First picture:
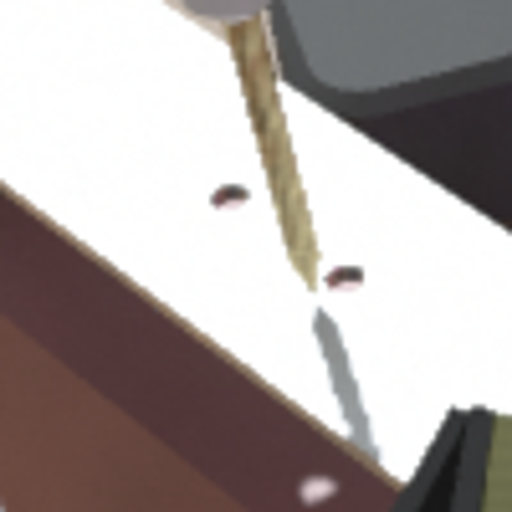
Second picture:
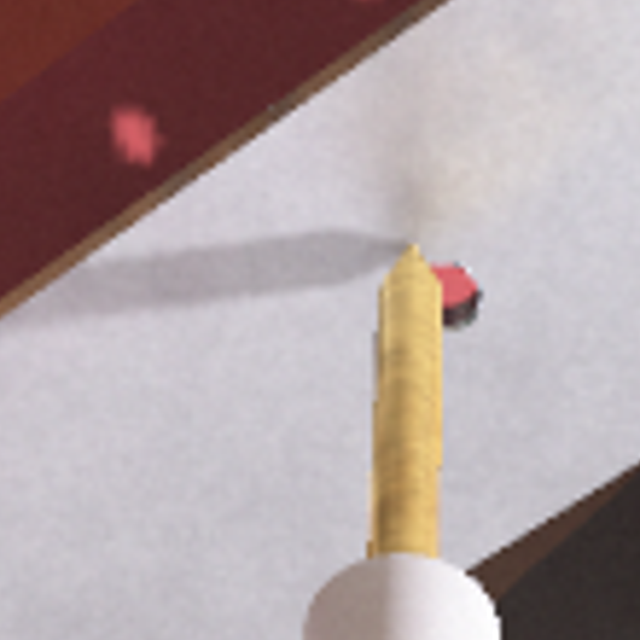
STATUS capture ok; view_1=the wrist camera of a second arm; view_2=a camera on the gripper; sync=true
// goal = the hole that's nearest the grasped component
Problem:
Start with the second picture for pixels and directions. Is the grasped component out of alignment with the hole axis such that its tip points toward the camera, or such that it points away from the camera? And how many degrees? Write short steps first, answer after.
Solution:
If it were straight, the grasped component would be seen about 31° from end-on
It's seen about 28° from end-on
Its rear end leans 31 - 28 = 3° toward the camera, so its tip points away from the camera
Final answer: away, 3 degrees
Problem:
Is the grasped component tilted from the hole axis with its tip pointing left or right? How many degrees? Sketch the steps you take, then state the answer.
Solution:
Tip at (412, 248)
30 mm back along its center line: (402, 568)
If it were straight, that would be at (379, 590)
The difference has a component of 21.6 px right
At about 22.14 px/mm, that's 21.6 / 22.14 = 1.0 mm
Its rear end leans asin(1.0 / 30) = 2° that way, so its tip points left
Final answer: left, 2 degrees
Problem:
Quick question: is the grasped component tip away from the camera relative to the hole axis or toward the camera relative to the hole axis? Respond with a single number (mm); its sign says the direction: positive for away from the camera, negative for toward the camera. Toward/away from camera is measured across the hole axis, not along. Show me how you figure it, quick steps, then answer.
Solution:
The second picture: tip at (412, 248), hole at (443, 298)
The first picture: tip at (314, 294), hole at (345, 279)
Let g be the gap along the axis, d the offset away from the second picture's camera, and s the offset to the right in the second picture
s ≈ -1.8 mm
In the second picture it looks -2.3 mm out along the axis: 0.52 g + 0.86 d + 0.01 s = -2.3
In the first picture it looks -0.9 mm out along the axis: 0.7 g - 0.1 d + 0.71 s = -0.9
Solving: g = 0.1 mm, d = -2.7 mm
Final answer: -2.7
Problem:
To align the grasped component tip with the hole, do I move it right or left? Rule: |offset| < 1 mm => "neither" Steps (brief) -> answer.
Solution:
Tip at (412, 248), hole at (443, 298)
Gap along the axis ≈ 0.2 mm
Pushed straight in, it lands at (412, 247)
Its miss has a component of 35.3 px left
Scale that way ≈ 19.57 px/mm
Offset = 35.3 / 19.57 = 1.8 mm
Final answer: right
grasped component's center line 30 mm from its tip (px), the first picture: (246, 39)
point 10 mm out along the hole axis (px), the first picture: (330, 201)
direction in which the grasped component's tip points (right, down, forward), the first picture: [0.08, 0.67, 0.74]
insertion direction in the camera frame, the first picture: [0.03, 0.65, 0.76]
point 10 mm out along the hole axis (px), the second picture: (434, 404)
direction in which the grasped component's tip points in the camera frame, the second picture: [0.03, -0.63, 0.77]
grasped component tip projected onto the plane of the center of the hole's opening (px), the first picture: (314, 295)
